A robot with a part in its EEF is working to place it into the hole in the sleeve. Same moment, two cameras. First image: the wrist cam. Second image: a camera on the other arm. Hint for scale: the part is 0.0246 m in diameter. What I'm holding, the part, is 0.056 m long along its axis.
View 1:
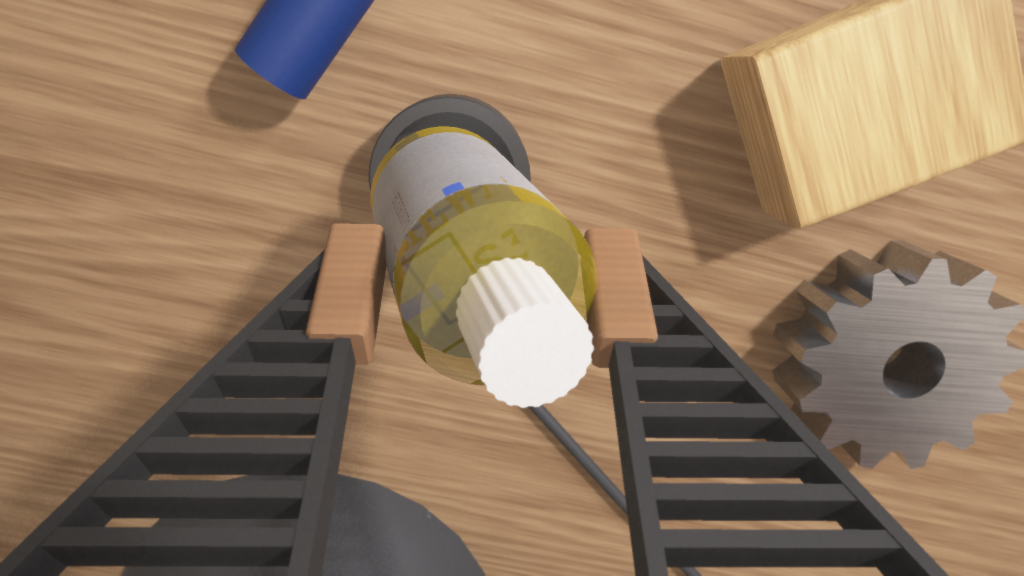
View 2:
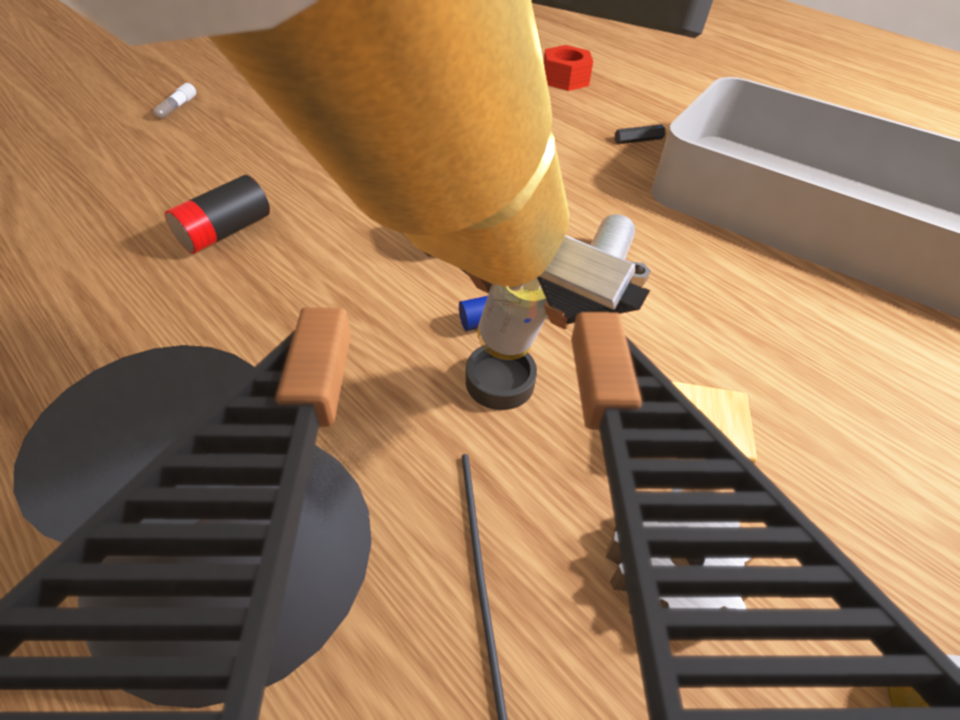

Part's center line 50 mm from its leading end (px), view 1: (519, 327)
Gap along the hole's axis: 19.5 mm
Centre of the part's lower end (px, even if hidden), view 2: (504, 337)
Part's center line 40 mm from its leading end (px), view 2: (526, 284)
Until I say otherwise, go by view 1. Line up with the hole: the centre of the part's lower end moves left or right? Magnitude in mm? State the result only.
Right, 0.6 mm
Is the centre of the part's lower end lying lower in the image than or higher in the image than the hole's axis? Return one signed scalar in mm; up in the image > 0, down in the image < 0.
0.7
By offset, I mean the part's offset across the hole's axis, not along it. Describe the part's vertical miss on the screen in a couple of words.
Too far up
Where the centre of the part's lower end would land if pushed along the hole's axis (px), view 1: (447, 176)
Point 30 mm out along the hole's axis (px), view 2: (506, 321)
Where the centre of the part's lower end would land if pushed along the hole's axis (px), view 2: (501, 366)
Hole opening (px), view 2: (501, 367)
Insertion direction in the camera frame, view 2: [-0.04, 0.66, 0.75]
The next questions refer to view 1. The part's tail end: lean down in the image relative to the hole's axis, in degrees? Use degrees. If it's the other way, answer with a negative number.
7
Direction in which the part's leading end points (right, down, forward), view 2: [-0.17, 0.46, 0.87]
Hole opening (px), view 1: (449, 180)
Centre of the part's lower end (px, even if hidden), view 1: (440, 194)
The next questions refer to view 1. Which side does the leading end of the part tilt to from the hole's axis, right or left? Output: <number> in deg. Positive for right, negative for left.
-14
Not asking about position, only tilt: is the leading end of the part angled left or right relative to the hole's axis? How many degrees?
Left, 14 deg
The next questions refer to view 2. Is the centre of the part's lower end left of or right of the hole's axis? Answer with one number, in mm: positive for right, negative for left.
-0.2
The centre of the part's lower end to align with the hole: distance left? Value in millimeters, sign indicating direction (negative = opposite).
-0.2
